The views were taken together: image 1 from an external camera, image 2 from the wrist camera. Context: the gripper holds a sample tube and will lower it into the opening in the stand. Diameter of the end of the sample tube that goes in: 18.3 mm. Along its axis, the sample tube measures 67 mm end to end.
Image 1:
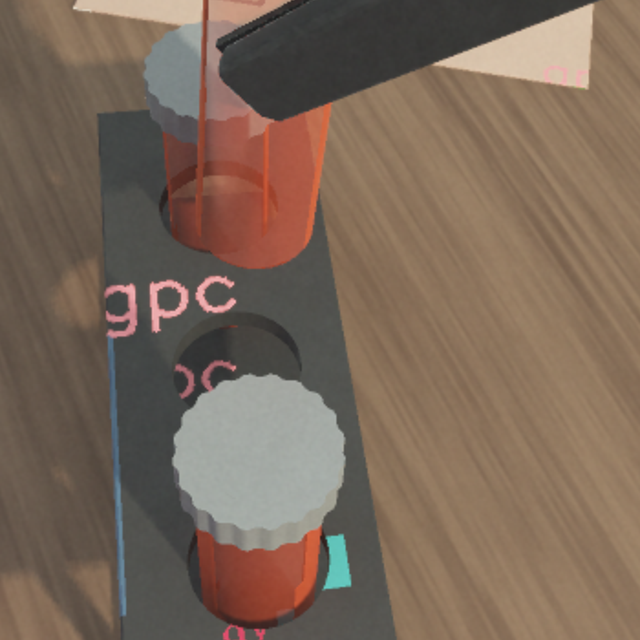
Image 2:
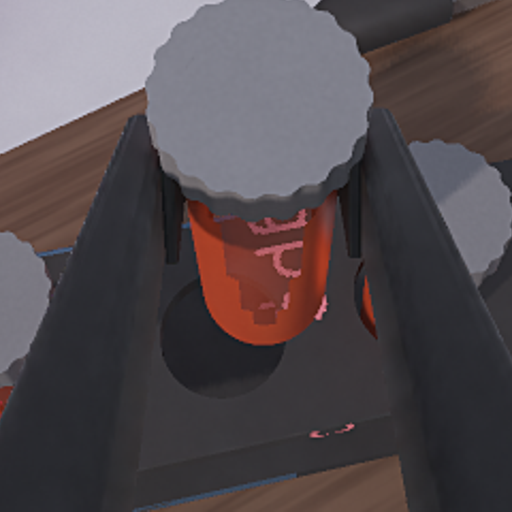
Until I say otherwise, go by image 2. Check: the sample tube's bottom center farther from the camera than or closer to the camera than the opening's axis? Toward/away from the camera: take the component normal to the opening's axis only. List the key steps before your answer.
Image 2: bottom at [264, 284], opening at [223, 333]
Image 1: bottom at [254, 224], opening at [237, 365]
Let g be the gap along the axis, d the offset away from image 2's camera, and s the offset to the right in image 2
s ≈ 7.5 mm
In image 2 it looks 5.8 mm out along the axis: 0.3 g + 0.95 d - 0.06 s = 5.8
In image 1 it looks 21.8 mm out along the axis: 0.51 g - 0.01 d + 0.86 s = 21.8
Solving: g = 30.0 mm, d = -2.9 mm
Final answer: closer

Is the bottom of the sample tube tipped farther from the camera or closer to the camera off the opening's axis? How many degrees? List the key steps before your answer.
If it were straight, the sample tube would be seen about 20° from end-on
It's seen about 16° from end-on
Its upper end leans 20 - 16 = 4° closer to the camera, so its bottom points farther from the camera
Final answer: farther, 4°
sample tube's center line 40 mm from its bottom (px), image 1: [271, 42]
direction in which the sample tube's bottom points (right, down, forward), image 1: [-0.12, 0.62, 0.78]
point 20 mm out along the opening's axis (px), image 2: [216, 294]
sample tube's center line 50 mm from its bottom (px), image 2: [260, 155]
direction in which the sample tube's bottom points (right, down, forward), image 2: [-0.01, 0.51, 0.86]
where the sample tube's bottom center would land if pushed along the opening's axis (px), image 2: [268, 345]
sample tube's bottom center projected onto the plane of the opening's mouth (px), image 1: [254, 327]

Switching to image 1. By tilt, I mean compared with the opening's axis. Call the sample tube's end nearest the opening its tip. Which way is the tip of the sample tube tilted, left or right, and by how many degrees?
Left, 3 degrees

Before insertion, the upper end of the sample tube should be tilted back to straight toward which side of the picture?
Left
